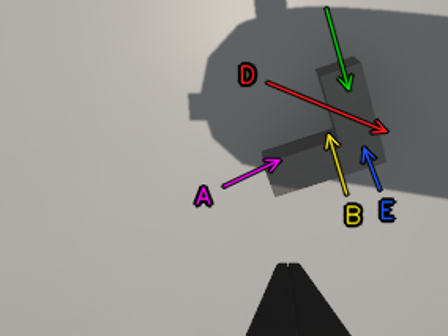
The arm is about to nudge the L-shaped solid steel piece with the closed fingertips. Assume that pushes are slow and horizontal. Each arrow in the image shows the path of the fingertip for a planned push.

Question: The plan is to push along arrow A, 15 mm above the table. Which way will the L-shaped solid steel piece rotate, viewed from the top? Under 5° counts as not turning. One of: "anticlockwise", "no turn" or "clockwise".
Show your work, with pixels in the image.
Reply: The push goes from (223, 186) to (279, 160).
In the image, it goes mostly right.
The center of mass is at (330, 136).
The push's line passes through the center of mass.
Pushing right, through the center of mass, slides it with almost no turn.
Answer: no turn
